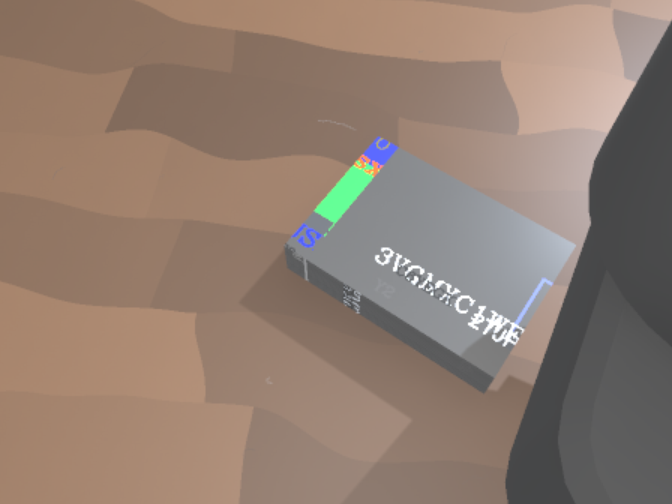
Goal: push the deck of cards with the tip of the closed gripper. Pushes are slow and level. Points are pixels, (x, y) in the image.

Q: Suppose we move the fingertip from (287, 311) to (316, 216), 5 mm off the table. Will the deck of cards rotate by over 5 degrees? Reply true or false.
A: true
